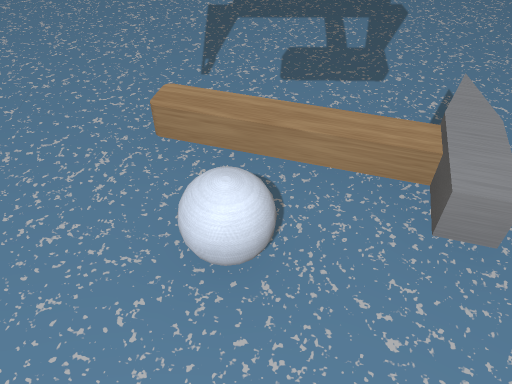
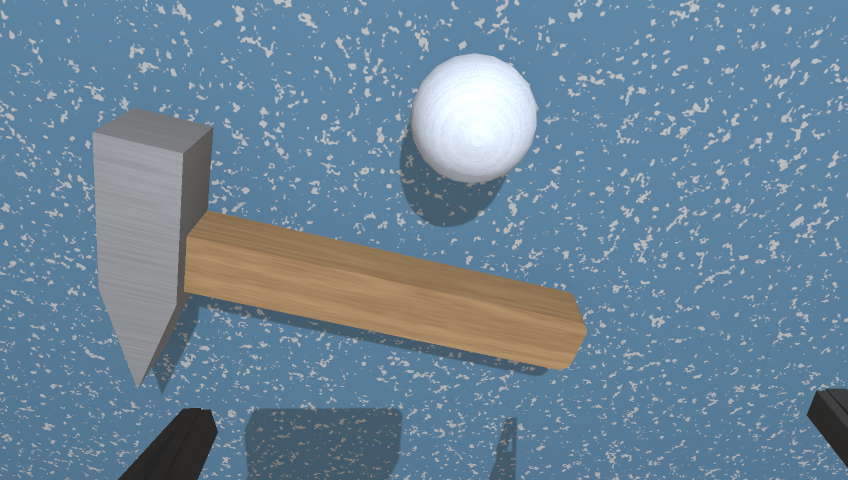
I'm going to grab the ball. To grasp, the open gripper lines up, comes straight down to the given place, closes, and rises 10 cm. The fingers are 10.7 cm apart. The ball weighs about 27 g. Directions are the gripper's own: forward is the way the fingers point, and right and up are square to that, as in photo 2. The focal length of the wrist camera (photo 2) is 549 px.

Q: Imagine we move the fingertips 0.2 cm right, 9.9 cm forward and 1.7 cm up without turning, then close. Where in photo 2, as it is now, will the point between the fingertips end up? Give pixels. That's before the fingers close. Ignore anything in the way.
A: [476, 139]

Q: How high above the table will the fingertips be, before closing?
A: 4.2 cm

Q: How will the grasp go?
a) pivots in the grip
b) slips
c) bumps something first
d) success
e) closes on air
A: b

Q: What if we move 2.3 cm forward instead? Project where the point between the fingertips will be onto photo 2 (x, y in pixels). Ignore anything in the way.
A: [493, 329]

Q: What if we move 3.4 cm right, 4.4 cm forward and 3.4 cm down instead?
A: [607, 374]

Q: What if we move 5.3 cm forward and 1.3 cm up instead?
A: [481, 215]

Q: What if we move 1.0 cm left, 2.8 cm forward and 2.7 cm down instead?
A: [452, 406]

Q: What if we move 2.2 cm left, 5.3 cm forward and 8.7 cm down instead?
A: [419, 478]

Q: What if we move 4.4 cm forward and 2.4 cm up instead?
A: [485, 189]
